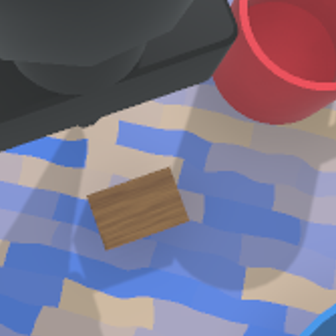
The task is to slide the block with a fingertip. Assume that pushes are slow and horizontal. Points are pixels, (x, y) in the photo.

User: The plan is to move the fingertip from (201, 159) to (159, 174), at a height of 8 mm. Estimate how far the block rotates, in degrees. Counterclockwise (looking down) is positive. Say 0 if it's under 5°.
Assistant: 8
